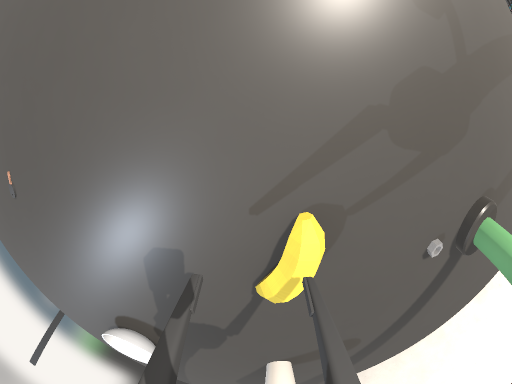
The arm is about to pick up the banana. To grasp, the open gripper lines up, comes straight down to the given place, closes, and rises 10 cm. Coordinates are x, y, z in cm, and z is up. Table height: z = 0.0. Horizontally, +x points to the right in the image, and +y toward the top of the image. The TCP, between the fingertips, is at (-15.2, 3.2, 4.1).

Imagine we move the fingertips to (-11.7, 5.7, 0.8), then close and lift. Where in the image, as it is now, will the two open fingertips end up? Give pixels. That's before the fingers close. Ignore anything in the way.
(252, 223) and (341, 223)

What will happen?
It slips out as the fingers close.

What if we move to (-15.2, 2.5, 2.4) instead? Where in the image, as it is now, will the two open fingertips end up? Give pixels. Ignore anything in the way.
(208, 267) and (297, 269)
